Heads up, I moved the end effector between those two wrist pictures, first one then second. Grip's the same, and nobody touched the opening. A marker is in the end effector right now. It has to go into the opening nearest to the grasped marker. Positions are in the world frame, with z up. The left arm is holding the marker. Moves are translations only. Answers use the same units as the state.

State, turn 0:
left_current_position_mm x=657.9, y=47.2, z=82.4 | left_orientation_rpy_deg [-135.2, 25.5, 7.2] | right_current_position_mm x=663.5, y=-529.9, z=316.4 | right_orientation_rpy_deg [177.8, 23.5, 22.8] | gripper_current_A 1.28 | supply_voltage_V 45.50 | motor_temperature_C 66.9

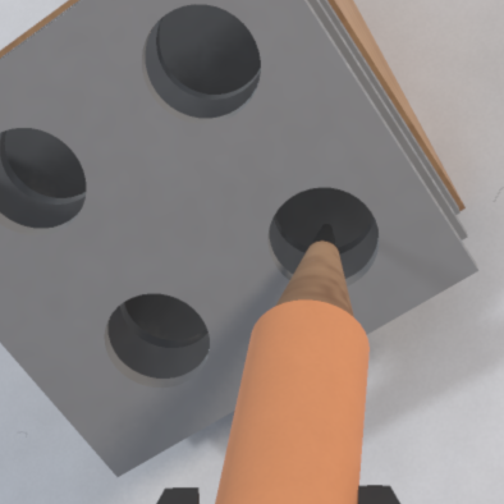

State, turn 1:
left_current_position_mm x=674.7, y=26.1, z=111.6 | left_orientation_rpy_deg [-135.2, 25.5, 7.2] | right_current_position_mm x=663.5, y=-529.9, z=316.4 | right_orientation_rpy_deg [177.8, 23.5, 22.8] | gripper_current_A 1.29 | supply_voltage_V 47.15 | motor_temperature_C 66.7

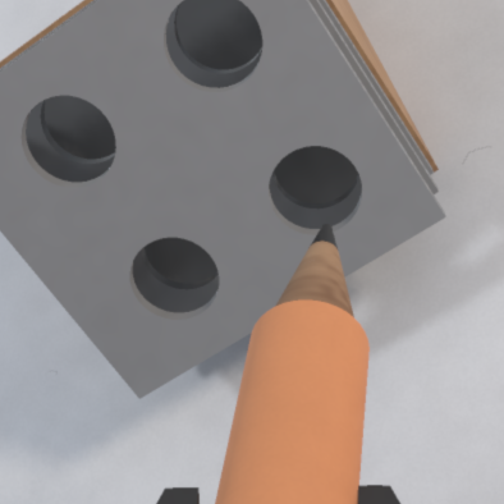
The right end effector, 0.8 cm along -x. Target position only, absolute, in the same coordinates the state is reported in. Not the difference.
x=655.5, y=-529.9, z=316.4
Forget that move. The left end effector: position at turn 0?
x=657.9, y=47.2, z=82.4
